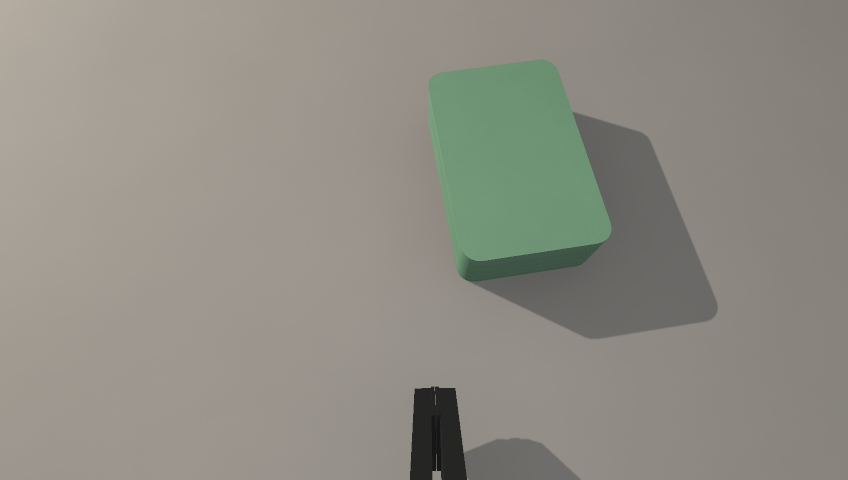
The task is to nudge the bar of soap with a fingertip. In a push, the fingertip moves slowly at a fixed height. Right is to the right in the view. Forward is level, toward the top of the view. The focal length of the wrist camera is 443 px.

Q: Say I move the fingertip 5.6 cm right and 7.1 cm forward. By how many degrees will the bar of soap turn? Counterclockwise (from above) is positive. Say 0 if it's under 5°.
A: 21
